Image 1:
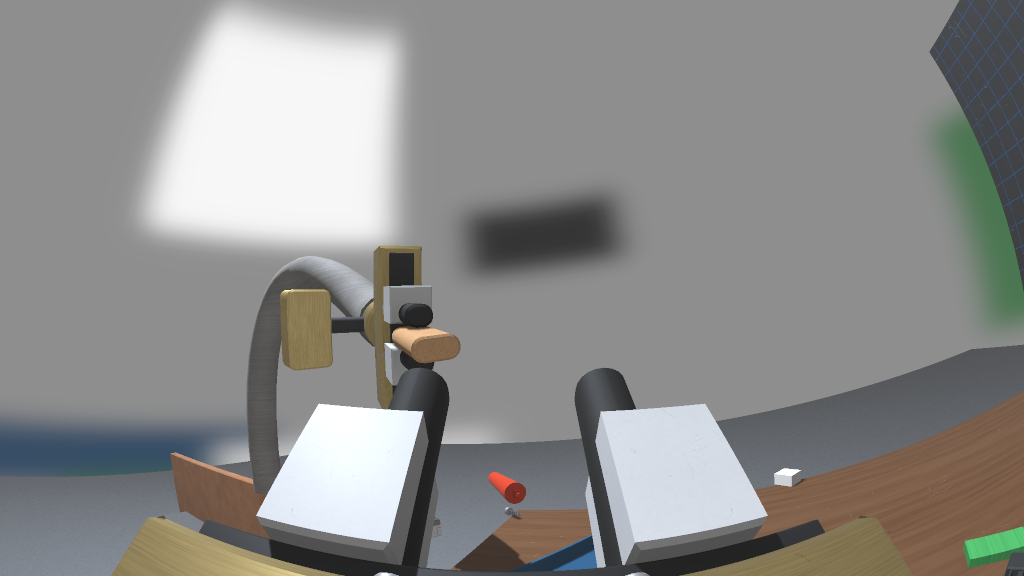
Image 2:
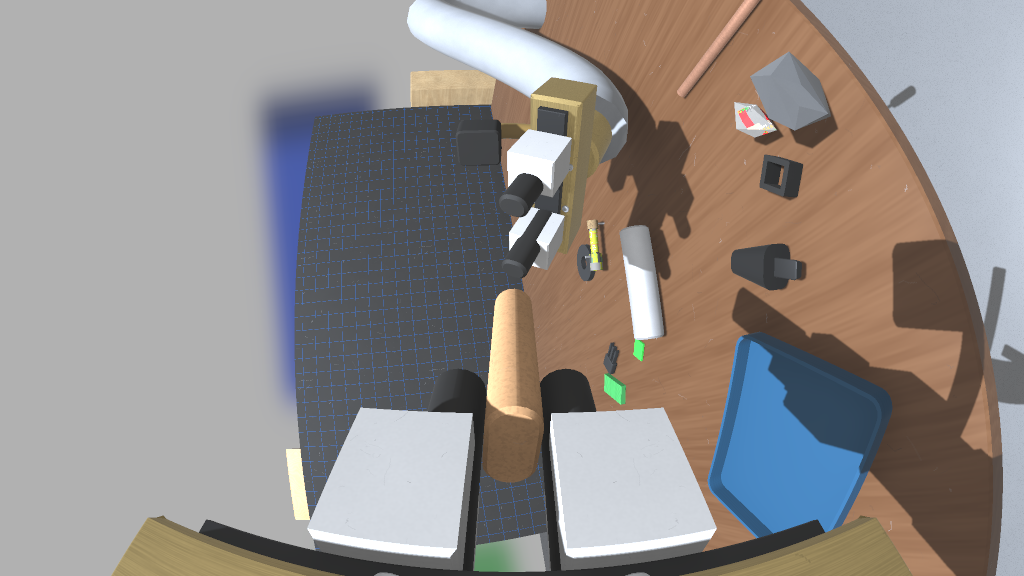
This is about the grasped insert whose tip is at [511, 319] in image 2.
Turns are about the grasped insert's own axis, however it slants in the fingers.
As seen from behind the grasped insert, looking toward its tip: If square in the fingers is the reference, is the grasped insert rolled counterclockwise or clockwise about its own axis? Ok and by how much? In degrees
Clockwise, 5°
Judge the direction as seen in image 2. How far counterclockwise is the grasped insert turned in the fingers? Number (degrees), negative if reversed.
-5
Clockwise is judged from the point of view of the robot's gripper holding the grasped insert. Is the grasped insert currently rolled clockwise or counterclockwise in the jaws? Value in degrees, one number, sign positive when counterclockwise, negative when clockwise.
-5
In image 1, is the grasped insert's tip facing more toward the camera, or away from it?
Toward
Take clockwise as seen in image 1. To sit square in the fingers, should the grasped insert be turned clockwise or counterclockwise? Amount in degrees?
Clockwise, 5°
